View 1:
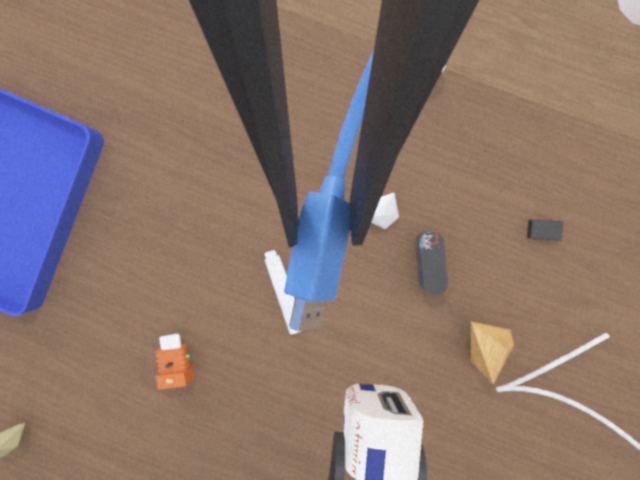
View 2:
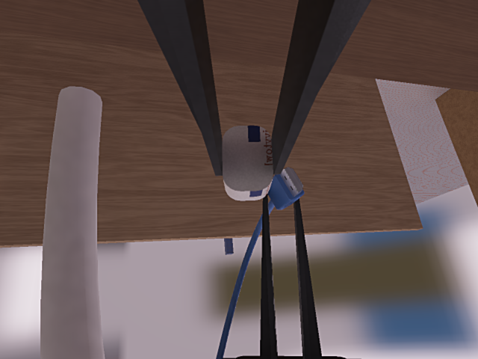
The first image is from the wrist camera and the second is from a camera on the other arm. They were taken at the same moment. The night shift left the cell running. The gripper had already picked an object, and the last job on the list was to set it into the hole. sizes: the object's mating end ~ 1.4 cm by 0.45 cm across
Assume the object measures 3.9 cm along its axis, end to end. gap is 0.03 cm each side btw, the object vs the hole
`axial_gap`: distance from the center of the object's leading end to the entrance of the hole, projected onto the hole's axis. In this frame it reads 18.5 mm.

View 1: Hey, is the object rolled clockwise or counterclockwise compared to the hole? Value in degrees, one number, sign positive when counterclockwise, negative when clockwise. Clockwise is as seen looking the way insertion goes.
-28
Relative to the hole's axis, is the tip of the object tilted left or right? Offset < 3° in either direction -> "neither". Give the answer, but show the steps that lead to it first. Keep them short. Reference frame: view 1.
Tip at (303, 327)
30 mm back along its center line: (325, 226)
If it were straight, that would be at (312, 224)
The difference has a component of 12.0 px right
At about 3.4 px/mm, that's 12.0 / 3.4 = 3.5 mm
Its rear end leans asin(3.5 / 30) = 7° that way, so its tip points left
Final answer: left
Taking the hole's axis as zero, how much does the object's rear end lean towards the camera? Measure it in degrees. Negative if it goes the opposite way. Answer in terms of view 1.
-1
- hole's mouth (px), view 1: (392, 402)
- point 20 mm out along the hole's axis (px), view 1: (398, 332)
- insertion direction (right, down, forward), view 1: [-0.09, 1.00, -0.01]
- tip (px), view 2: (294, 178)
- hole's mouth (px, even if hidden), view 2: (240, 172)
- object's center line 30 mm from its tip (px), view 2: (280, 193)
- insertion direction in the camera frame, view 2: [-0.01, -0.31, -0.95]
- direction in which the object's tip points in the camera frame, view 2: [0.11, -0.30, -0.95]
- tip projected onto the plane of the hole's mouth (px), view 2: (301, 165)
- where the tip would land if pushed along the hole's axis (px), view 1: (297, 390)
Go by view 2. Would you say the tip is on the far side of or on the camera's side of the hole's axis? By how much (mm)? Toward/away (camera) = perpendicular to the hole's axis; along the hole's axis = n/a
far side, 10.6 mm
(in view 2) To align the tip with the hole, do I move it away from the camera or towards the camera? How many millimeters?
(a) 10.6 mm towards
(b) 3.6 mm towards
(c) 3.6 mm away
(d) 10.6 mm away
a
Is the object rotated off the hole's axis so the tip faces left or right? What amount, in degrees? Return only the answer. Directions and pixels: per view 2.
right, 7°
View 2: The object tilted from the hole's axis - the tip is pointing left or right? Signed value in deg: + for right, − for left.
7
